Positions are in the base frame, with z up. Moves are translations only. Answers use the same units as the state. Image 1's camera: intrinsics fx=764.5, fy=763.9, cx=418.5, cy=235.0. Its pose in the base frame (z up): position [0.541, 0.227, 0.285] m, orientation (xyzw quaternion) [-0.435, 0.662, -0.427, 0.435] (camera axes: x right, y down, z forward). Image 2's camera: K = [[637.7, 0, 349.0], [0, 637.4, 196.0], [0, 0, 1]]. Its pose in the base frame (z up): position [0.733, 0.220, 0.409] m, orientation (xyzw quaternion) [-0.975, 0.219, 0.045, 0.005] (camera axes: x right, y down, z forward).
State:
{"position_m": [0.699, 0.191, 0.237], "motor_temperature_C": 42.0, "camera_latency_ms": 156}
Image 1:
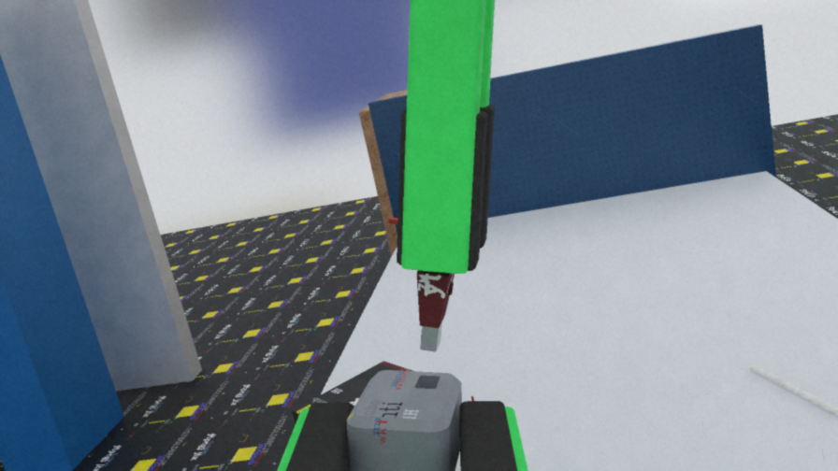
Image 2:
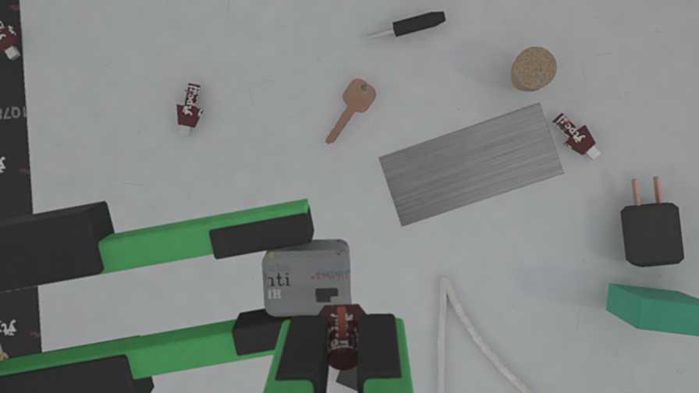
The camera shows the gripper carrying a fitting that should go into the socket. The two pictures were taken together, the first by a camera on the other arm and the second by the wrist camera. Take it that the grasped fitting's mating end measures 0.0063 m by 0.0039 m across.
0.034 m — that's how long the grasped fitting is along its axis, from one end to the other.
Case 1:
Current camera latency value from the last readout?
156 ms
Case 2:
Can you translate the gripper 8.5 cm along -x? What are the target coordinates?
[0.614, 0.191, 0.237]
